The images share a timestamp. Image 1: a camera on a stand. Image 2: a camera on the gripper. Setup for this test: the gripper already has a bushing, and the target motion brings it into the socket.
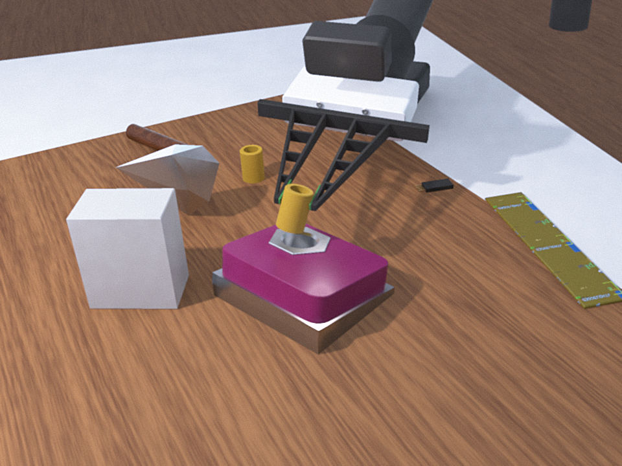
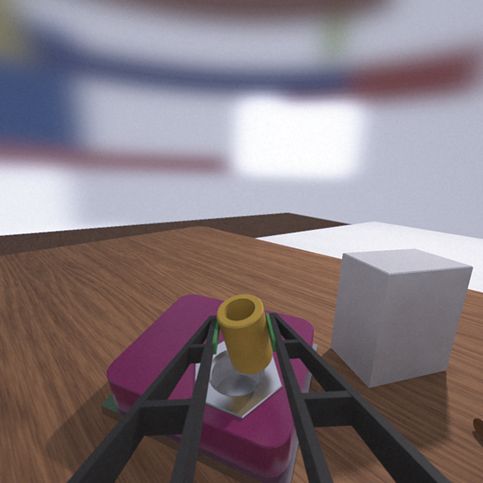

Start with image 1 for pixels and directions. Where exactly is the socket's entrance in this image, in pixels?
(299, 239)
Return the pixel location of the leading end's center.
(290, 227)
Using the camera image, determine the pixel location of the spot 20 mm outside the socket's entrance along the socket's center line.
(302, 210)
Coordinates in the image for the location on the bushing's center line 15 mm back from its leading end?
(295, 205)
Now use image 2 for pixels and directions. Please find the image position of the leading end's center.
(251, 354)
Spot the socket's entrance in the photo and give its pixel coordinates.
(236, 370)
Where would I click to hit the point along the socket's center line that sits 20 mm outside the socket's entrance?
(233, 334)
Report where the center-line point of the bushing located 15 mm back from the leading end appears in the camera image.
(244, 329)
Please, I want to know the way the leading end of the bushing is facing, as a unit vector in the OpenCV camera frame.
[0.19, 0.87, 0.46]
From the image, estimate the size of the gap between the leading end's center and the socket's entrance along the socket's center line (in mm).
7.8
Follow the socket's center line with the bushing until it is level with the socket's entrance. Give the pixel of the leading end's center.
(251, 367)
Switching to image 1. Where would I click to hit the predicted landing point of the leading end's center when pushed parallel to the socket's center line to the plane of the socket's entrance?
(289, 238)
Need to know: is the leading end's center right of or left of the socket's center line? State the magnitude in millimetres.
6.8 mm left
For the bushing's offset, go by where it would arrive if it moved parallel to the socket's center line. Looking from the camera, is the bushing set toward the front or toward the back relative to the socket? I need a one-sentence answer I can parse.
It is set toward the back.
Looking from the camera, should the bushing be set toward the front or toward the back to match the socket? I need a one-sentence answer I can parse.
It should be set toward the front.
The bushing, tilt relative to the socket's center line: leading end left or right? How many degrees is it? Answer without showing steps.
10° left
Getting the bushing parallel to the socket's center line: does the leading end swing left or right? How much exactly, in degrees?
10° right
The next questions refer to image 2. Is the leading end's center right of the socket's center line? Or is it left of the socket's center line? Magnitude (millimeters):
6.9 mm right
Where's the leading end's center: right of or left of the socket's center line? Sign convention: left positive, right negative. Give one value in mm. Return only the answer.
-6.9
